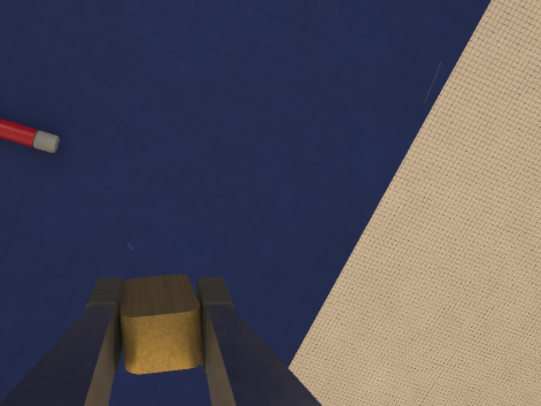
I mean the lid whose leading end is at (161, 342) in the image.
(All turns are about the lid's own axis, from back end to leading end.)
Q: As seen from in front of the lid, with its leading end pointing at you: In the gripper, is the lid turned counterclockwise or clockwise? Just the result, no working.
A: clockwise
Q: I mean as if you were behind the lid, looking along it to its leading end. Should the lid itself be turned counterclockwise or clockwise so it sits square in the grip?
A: clockwise
